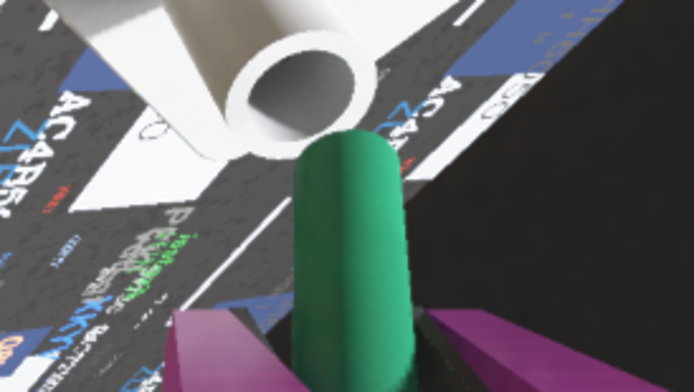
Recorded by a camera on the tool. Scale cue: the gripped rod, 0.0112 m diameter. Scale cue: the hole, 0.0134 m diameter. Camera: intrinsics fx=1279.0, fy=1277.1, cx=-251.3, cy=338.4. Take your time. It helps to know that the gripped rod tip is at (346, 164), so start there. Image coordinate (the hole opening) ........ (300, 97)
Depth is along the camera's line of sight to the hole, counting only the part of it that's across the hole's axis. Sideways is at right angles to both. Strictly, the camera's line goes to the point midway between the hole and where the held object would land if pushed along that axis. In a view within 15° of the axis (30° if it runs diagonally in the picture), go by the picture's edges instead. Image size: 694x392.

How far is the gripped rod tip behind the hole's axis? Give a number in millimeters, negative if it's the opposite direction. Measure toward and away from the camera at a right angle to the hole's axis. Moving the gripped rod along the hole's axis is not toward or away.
-0.4
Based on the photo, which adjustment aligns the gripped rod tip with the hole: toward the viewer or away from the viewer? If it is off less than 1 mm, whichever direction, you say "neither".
neither
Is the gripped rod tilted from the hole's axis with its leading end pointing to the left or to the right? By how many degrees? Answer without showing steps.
16° right
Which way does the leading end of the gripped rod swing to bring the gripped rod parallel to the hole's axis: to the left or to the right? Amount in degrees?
16° left
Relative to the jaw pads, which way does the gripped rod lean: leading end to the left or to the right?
Right
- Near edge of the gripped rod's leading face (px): (329, 135)
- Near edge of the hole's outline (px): (277, 61)
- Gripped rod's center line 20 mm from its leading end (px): (350, 275)
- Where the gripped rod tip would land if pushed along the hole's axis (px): (300, 94)
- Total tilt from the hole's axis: 18°
